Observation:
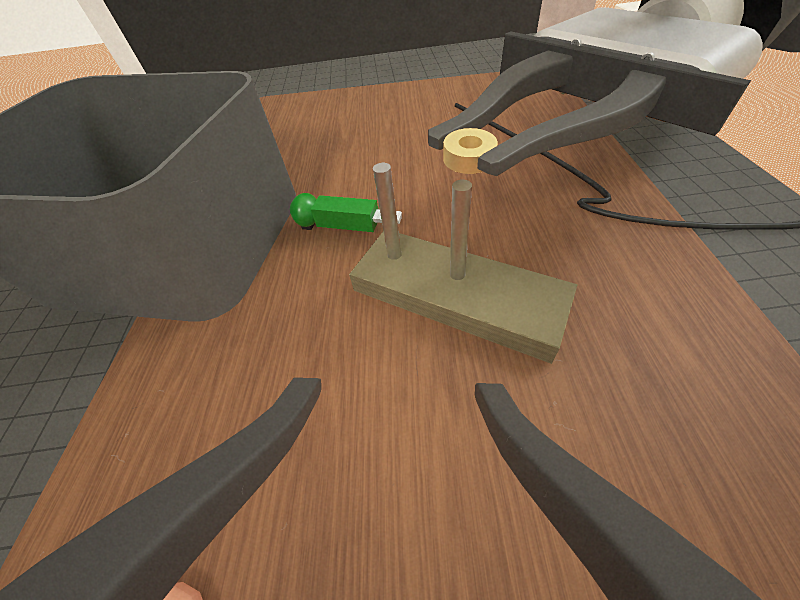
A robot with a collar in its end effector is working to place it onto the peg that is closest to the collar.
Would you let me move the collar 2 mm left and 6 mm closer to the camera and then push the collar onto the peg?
Not yet. Tilt the collar's top 2.0 deg farther from the camera, pivoting on its lower end. Then make that move, and push it straight on.
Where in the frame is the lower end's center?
[468, 159]
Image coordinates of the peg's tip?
[462, 185]
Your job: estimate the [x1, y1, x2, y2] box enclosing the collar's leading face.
[443, 145, 494, 174]
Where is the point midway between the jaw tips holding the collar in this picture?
[457, 153]
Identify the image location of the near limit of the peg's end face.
[461, 191]
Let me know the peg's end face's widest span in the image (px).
20
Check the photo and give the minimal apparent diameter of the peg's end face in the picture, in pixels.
12
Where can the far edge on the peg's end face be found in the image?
[462, 179]
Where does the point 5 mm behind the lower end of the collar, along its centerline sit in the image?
[469, 147]
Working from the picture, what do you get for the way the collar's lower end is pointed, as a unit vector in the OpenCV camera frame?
[0.06, 0.60, 0.80]
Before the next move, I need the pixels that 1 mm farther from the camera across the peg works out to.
1.5
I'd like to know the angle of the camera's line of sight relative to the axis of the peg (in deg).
55.9
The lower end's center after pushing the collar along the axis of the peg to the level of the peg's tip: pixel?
[467, 177]
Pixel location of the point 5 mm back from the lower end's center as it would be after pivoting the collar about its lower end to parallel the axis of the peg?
[469, 146]
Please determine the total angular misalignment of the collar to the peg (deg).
2.3
